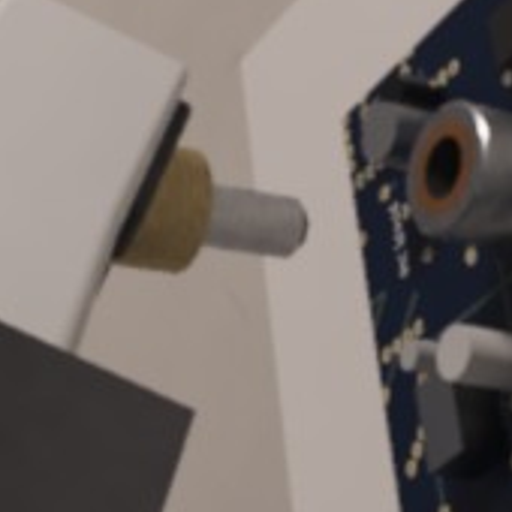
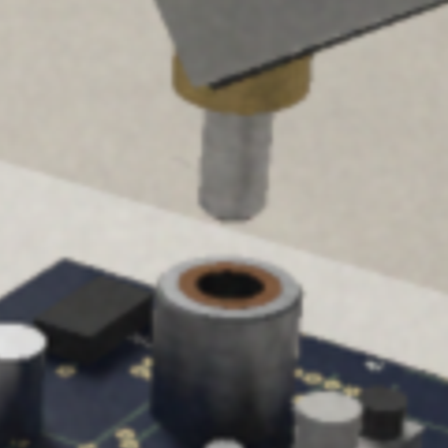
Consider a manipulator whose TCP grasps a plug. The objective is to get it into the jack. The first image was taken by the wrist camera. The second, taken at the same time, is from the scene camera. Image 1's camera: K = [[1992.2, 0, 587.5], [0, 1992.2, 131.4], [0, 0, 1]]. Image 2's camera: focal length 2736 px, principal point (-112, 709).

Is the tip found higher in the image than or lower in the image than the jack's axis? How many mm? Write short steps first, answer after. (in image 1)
Tip at (297, 229), jack at (443, 167)
Gap along the axis ≈ 11.0 mm
Pushed straight in, it lands at (400, 250)
Its miss has a component of 90.9 px down in the image
Scale that way ≈ 10.97 px/mm
Offset = 90.9 / 10.97 = 8.3 mm
Answer: 8.3 mm lower

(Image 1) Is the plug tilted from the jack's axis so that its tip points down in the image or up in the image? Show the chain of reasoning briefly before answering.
Tip at (297, 229)
10 mm back along its center line: (194, 212)
If it were straight, that would be at (196, 208)
The difference has a component of 5.1 px down in the image
At about 11.7 px/mm, that's 5.1 / 11.7 = 0.4 mm
Its back end leans asin(0.4 / 10) = 2° that way, so its tip points up in the image
Answer: up

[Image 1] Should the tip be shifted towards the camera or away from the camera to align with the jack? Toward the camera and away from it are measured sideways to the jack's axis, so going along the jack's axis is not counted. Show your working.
Image 1: tip at (297, 229), jack at (443, 167)
Image 2: tip at (231, 211), jack at (229, 285)
Let g be the gap along the axis, d the offset away from image 1's camera, and s the offset downward in image 1
s ≈ 8.3 mm
In image 1 it looks 11.2 mm out along the axis: 0.84 g + 0.54 d - 0.01 s = 11.2
In image 2 it looks -0.3 mm across the axis (right is positive): -0.92 d + 0.4 s = -0.3
Solving: g = 10.9 mm, d = 3.9 mm
Answer: towards

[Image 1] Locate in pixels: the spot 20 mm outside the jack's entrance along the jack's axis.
(250, 120)

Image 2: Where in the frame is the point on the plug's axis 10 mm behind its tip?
(239, 96)

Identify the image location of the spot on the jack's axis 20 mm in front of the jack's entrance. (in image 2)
(247, 62)

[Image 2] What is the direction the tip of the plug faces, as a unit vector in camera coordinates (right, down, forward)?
[0.01, 0.79, 0.61]

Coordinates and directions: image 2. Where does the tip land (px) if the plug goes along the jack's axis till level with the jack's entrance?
(222, 334)
